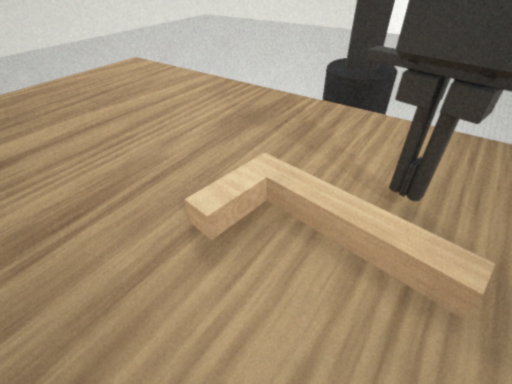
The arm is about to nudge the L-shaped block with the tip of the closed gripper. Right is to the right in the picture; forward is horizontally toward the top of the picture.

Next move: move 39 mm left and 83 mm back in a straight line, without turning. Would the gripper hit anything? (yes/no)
yes
